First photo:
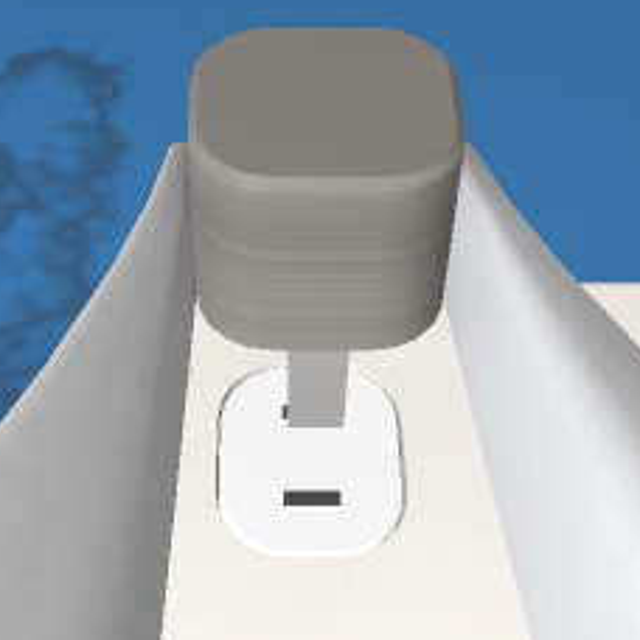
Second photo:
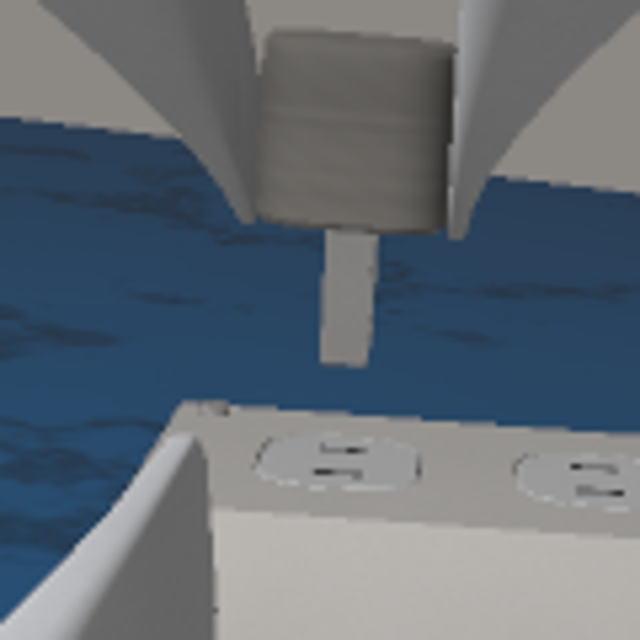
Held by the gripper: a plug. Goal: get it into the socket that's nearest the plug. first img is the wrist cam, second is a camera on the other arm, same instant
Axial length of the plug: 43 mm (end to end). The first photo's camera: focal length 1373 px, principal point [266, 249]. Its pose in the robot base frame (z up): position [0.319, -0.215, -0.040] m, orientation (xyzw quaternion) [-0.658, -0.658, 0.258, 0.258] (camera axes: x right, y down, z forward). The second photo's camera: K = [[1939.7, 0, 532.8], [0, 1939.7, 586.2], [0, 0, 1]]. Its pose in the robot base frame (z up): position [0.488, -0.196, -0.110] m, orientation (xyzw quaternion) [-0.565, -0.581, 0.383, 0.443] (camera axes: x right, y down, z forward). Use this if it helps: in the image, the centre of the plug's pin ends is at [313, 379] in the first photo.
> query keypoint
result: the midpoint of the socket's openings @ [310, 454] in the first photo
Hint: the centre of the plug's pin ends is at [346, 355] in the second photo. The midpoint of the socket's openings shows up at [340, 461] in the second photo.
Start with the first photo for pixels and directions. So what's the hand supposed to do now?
It's lined up and straight, so push it straight in.

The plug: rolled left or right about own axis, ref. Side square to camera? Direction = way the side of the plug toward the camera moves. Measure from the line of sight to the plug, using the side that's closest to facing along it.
Right

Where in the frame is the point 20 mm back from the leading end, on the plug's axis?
[318, 262]

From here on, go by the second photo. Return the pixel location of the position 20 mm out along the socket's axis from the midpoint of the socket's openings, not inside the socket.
[347, 320]

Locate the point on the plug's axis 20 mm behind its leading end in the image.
[353, 210]

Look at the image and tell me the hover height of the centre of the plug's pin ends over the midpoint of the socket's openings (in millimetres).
15.1

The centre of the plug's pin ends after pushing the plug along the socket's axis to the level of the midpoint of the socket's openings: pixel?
[340, 461]

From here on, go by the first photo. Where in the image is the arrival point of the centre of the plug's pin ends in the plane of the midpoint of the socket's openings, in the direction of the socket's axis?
[310, 453]
